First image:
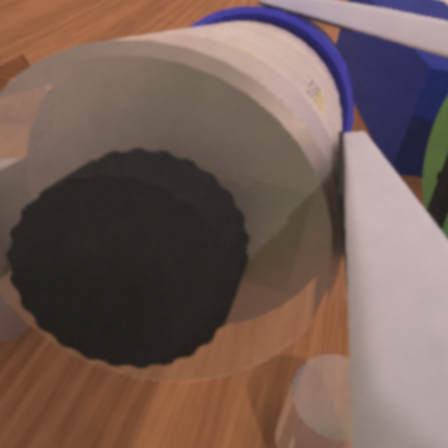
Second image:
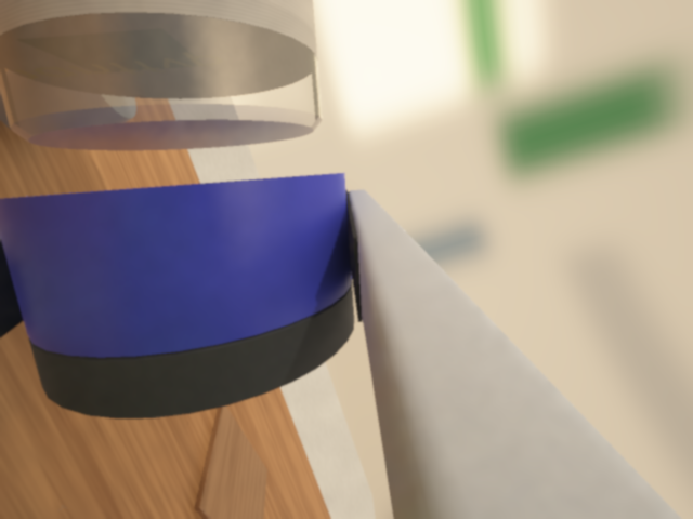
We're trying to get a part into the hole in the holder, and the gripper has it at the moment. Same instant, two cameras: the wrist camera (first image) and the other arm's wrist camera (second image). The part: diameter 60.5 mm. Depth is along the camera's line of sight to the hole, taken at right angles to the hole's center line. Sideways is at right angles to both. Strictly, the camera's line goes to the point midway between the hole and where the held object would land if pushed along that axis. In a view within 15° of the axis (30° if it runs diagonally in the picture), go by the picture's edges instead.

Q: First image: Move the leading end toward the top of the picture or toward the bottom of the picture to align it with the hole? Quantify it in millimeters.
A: 0 mm
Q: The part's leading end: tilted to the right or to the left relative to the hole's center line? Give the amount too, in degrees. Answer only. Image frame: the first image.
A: left, 0.2°
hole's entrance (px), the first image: (255,111)
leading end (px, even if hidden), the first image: (251,116)
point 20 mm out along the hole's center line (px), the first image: (245,124)
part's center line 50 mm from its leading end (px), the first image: (217,159)
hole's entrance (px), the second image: (192,184)
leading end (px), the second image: (187,139)
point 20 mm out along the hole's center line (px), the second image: (178,90)
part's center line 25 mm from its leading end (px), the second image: (168,14)
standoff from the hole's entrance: 10 mm
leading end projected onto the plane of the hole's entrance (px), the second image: (194,183)
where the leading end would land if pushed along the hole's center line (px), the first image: (256,110)
